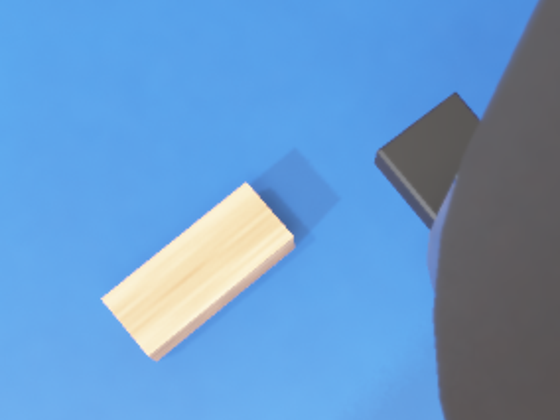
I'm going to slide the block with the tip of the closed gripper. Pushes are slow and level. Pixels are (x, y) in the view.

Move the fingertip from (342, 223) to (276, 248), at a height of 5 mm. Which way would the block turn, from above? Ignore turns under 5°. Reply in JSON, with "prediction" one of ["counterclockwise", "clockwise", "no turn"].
{"prediction": "no turn"}
